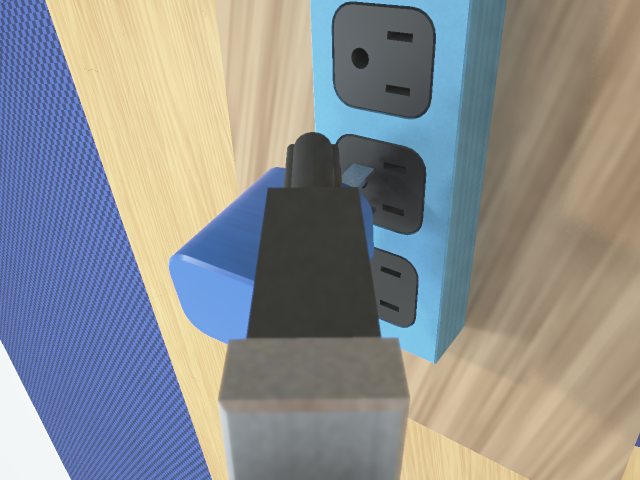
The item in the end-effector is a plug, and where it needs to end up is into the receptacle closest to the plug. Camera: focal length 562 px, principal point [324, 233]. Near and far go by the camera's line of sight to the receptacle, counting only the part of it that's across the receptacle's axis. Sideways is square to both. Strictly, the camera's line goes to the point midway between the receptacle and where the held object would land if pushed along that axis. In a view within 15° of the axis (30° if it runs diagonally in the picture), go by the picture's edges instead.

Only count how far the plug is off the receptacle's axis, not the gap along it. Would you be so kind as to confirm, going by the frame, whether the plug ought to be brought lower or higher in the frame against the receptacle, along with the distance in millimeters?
Lower, 5 mm

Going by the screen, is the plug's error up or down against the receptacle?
The error is up on the screen.

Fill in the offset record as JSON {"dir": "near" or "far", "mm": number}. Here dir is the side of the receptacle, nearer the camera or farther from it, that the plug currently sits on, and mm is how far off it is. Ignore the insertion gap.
{"dir": "far", "mm": 5}

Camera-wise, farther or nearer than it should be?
Farther

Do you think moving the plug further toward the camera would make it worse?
No

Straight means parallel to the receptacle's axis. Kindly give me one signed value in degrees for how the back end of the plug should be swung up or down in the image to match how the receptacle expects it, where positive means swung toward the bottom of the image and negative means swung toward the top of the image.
-9.4°

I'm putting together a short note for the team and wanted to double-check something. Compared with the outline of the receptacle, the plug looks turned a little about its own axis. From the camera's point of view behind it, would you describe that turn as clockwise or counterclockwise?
Clockwise

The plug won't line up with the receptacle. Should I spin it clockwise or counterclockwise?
Spin it 1.9° counterclockwise.
